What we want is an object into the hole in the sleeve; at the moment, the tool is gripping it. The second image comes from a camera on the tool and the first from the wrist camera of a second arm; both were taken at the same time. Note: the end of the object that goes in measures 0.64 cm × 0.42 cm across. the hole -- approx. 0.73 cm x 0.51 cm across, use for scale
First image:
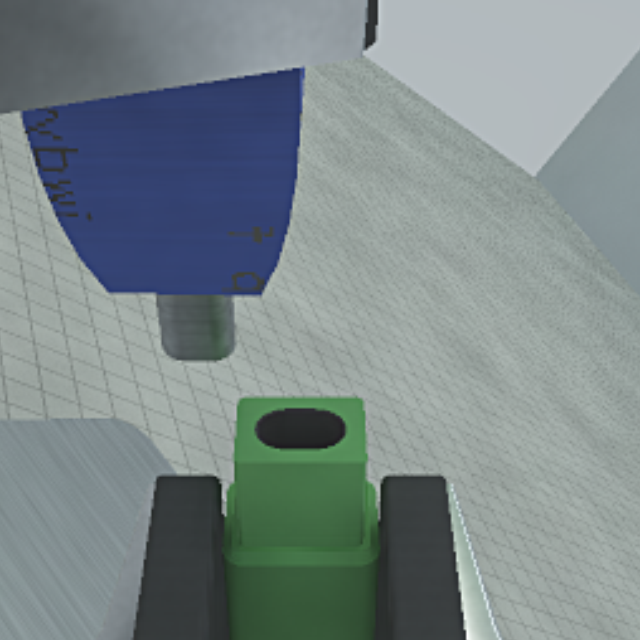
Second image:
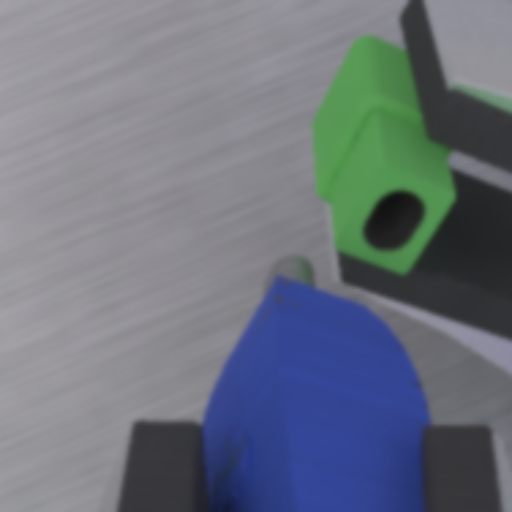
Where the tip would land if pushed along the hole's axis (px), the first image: (201, 373)
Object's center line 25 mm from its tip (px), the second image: (307, 460)
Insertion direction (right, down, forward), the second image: [-0.06, -0.74, 0.67]
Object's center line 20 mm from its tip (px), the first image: (178, 125)
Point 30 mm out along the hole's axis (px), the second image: (422, 434)
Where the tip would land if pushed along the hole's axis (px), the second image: (287, 261)
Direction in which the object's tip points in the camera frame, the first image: [0.00, 0.67, 0.74]

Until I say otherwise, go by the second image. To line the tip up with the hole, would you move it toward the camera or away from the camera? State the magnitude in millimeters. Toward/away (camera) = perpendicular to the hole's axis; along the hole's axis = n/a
Toward, 3.8 mm

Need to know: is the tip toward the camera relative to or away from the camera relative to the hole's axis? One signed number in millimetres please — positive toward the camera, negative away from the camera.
-3.8

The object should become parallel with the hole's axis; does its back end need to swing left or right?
Left

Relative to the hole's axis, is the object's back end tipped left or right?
Right
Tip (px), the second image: (287, 277)

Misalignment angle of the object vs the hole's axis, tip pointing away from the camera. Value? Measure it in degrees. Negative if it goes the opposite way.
-1
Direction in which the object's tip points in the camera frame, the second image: [-0.10, -0.75, 0.65]
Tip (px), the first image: (199, 347)
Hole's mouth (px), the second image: (393, 221)
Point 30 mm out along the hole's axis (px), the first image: (297, 58)
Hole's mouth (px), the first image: (300, 428)

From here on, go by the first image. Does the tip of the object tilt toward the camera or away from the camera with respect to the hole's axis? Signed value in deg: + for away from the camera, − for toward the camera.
3

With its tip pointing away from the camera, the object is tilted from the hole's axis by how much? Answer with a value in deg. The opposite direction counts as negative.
3
